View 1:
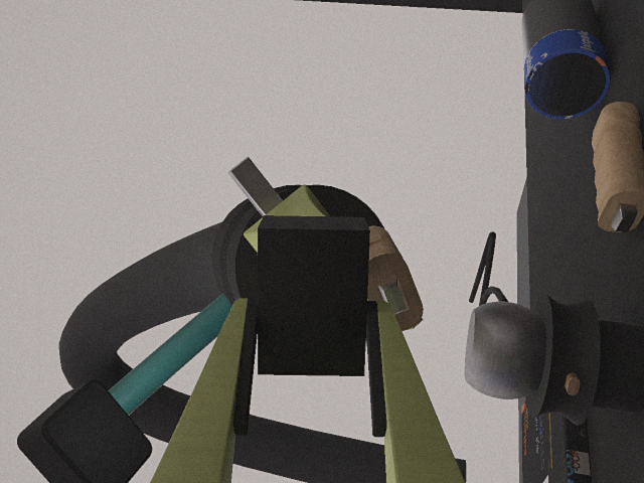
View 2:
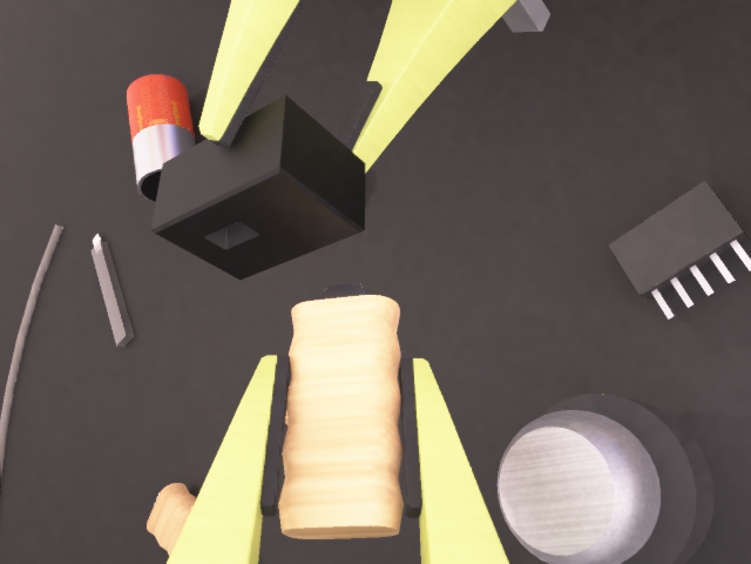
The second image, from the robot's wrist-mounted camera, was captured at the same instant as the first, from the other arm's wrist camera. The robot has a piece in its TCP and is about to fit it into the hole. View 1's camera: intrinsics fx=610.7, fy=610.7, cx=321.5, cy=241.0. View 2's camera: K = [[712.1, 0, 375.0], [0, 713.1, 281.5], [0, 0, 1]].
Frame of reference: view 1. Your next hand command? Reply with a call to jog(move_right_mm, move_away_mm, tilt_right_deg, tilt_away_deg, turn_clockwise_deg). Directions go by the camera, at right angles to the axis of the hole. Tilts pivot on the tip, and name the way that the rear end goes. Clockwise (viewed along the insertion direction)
jog(-19.4, -14.3, 0, 0, -23)
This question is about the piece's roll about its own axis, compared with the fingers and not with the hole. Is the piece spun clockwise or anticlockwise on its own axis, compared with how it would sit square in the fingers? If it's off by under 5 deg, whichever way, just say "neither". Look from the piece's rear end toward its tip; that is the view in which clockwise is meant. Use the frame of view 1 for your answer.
anticlockwise
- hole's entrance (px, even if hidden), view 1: (304,264)
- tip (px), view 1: (395,299)
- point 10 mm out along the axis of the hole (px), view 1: (305,254)
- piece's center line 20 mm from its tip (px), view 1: (385,277)
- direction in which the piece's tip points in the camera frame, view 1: [0.01, 0.21, -0.98]
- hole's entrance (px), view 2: (231,235)
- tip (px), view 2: (346,288)
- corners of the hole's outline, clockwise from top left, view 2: (203,237), (238,221), (260,234), (225,249)
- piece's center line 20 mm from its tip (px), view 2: (344,384)
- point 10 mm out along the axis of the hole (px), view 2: (226,283)
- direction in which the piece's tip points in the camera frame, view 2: [0.00, -0.88, 0.48]
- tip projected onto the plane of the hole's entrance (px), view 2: (346,269)
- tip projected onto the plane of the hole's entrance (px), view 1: (397,305)
